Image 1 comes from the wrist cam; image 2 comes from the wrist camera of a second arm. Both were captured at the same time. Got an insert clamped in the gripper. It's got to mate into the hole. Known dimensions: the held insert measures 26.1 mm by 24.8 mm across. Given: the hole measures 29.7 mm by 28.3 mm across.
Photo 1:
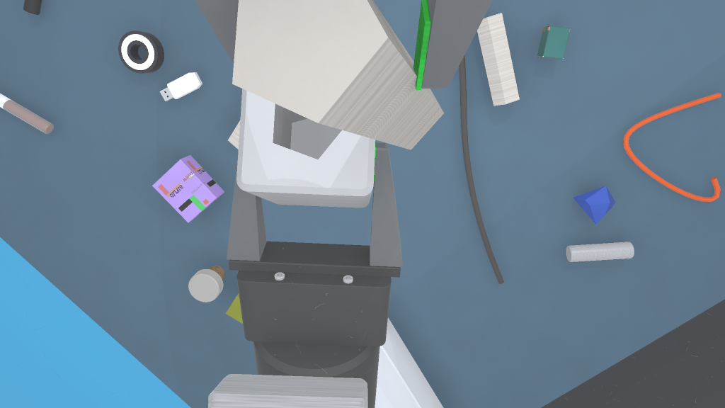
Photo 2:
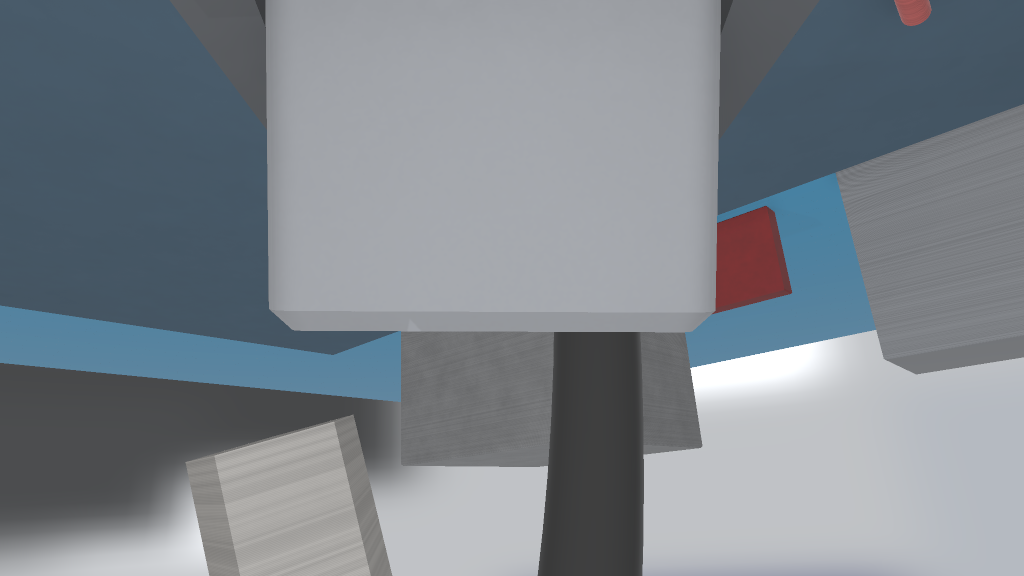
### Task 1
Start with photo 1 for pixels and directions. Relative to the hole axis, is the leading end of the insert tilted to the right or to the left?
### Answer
right

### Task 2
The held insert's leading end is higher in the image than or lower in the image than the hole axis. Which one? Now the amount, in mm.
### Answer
lower, 2 mm

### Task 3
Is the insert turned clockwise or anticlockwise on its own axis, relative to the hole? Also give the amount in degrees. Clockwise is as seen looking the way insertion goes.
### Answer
clockwise, 5°

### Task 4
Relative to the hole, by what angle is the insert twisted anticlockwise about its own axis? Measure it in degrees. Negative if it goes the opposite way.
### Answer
-5

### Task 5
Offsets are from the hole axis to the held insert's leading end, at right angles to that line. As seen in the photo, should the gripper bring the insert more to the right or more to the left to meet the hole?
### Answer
It should bring it more to the left.

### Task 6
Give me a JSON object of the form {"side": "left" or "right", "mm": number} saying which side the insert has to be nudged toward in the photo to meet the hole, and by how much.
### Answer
{"side": "left", "mm": 35}

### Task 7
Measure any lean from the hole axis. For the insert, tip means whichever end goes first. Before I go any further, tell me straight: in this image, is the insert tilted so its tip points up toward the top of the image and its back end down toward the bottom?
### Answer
Yes
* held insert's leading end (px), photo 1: (403, 110)
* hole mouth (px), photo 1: (307, 120)
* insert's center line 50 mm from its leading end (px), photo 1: (363, 80)
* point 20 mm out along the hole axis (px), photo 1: (300, 105)
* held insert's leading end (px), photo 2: (274, 437)
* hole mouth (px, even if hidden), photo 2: (496, 313)
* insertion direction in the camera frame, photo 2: [0.00, -1.00, -0.04]
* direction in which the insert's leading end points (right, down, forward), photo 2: [-0.27, -0.96, 0.11]
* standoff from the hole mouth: 20 mm
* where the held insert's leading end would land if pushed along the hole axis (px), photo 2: (273, 312)
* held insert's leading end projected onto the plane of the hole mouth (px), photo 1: (398, 124)
